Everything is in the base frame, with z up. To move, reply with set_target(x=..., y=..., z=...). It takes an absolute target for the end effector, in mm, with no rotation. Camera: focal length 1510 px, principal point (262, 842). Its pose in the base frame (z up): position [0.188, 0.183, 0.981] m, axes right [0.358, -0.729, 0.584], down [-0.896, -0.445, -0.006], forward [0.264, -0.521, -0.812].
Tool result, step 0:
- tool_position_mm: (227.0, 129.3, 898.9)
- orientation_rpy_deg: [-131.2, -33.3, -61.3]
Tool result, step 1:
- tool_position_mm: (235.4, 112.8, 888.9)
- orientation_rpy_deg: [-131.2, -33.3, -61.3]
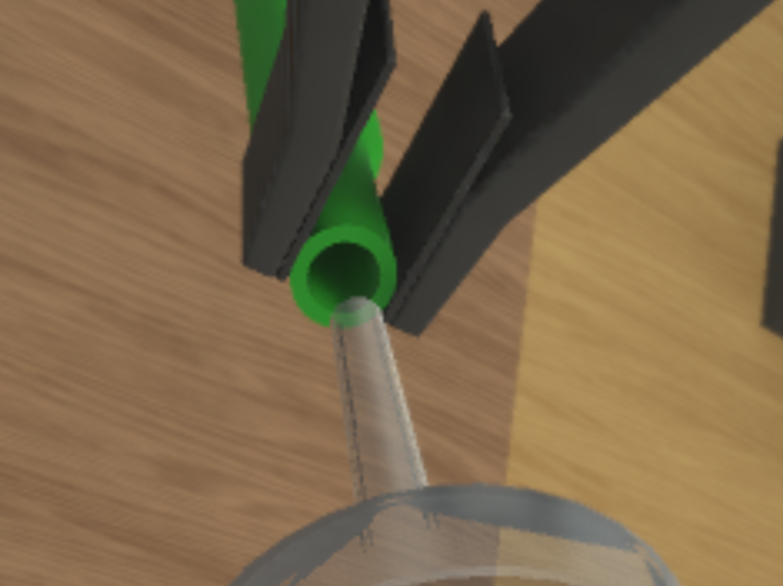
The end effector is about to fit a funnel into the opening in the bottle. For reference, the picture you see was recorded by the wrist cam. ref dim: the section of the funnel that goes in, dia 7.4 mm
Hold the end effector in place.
set_target(x=235.4, y=112.8, z=888.9)
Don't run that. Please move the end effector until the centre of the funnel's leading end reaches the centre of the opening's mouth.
set_target(x=244.2, y=113.0, z=882.1)
